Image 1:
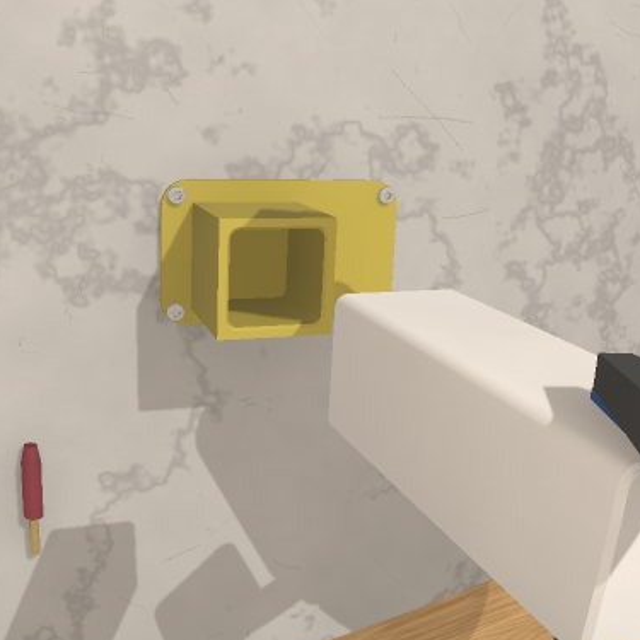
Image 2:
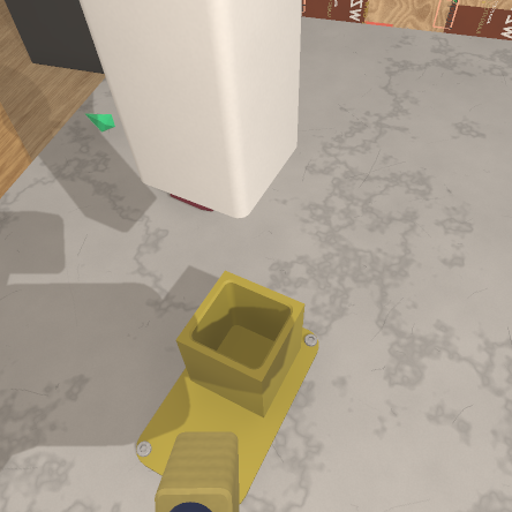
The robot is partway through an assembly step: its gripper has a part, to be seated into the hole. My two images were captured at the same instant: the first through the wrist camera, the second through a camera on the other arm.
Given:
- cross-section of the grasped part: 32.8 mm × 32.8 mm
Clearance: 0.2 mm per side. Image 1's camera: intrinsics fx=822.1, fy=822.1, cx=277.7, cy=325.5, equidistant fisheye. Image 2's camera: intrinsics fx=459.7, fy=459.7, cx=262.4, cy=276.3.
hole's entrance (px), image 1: (277, 278)
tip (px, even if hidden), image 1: (392, 357)
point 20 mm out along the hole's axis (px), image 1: (297, 292)
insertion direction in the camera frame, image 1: [-0.30, -0.27, 0.91]
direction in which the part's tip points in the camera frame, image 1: [-0.33, -0.27, 0.91]
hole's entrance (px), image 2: (241, 321)
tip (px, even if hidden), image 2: (221, 163)
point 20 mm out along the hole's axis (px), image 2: (238, 296)
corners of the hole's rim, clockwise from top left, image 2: (227, 279), (293, 307), (257, 369), (188, 336)
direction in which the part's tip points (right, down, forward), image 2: [0.04, 0.56, 0.83]
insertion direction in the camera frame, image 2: [0.02, 0.58, 0.81]
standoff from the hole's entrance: 88 mm
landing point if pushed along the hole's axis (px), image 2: (240, 323)
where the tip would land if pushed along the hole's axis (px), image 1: (280, 278)

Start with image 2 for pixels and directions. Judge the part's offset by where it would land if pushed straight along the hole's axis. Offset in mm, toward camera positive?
1 mm

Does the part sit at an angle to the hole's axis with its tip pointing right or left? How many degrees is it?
right, 1 degree

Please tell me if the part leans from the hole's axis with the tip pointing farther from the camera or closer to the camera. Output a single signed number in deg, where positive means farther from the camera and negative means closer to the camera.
1
